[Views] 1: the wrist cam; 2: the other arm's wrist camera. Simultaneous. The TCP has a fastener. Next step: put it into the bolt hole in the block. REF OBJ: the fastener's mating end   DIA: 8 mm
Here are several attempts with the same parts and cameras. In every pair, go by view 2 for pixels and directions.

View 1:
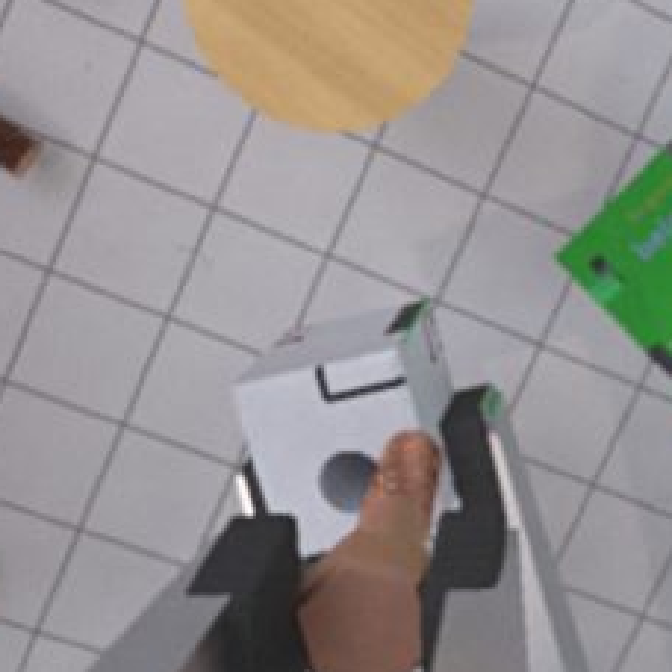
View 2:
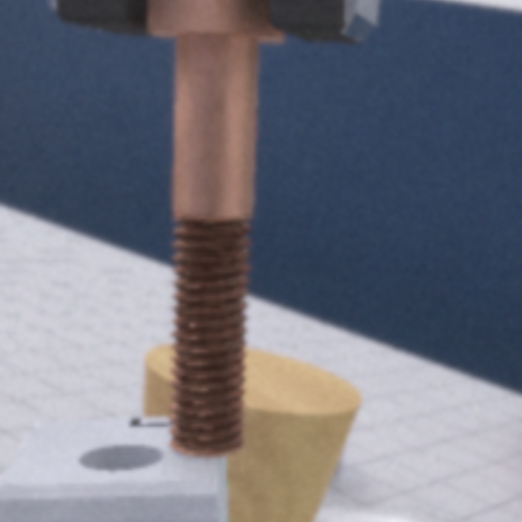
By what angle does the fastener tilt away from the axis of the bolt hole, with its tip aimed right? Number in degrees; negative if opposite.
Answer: -3.7

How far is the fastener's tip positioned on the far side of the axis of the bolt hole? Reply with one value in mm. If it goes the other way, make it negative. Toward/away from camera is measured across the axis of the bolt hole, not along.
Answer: 1

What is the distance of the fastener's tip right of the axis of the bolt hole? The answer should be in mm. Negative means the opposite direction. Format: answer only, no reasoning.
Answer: 9
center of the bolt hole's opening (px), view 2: (121, 457)
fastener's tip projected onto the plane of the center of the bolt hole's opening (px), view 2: (206, 450)

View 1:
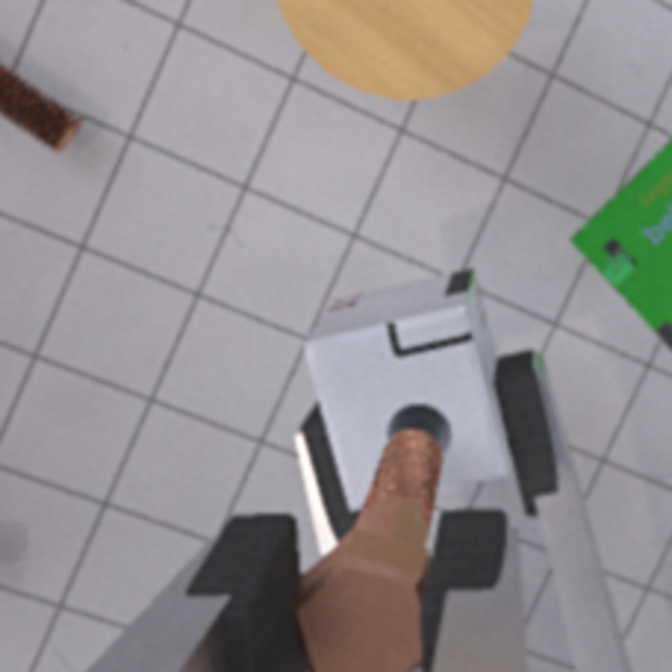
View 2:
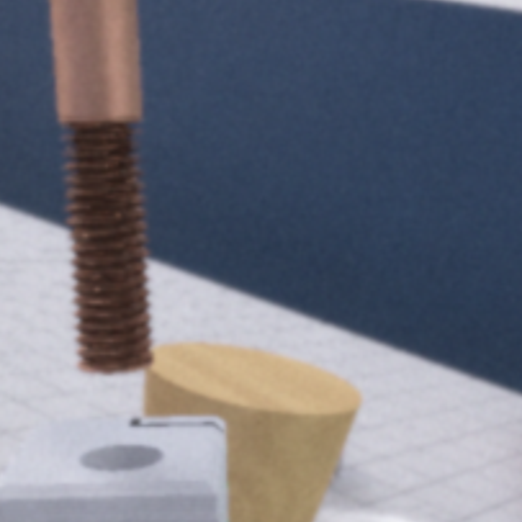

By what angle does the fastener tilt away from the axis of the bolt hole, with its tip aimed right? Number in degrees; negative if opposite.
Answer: 0.0

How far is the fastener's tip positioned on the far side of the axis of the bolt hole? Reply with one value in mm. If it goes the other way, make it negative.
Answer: 0

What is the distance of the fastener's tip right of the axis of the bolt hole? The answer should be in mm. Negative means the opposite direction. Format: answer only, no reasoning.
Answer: 0
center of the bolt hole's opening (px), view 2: (121, 457)
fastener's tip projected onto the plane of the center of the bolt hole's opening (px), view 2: (121, 457)

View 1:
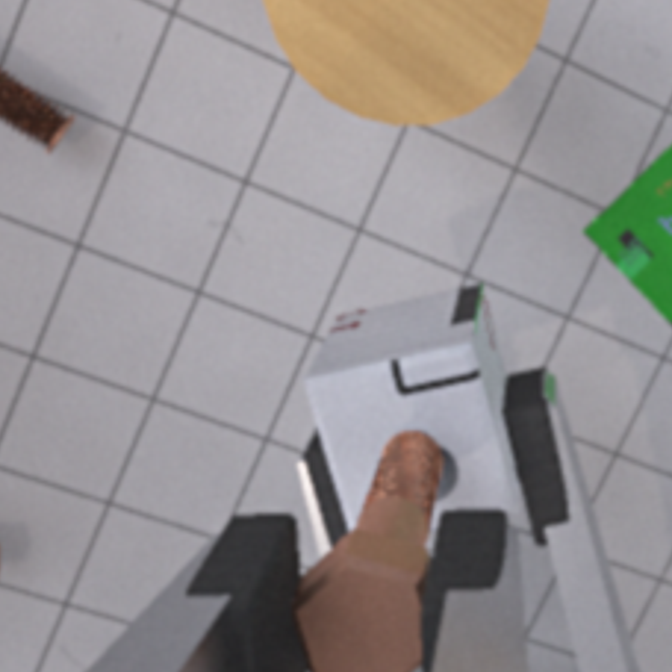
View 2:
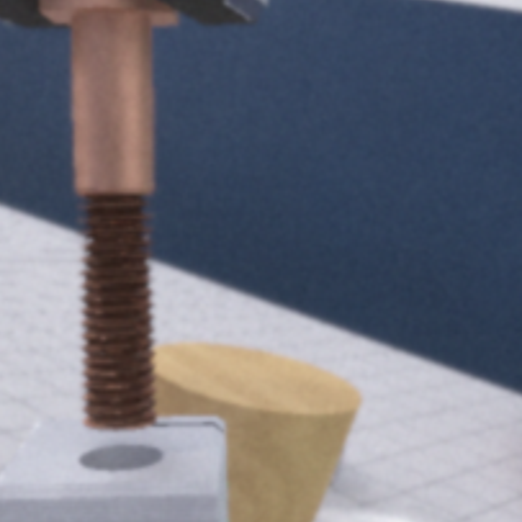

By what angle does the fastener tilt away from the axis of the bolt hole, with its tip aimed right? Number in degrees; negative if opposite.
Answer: -2.2

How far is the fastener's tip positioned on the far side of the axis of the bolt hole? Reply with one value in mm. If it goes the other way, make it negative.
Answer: 3
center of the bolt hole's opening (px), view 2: (121, 457)
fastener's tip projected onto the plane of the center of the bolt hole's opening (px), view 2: (121, 447)
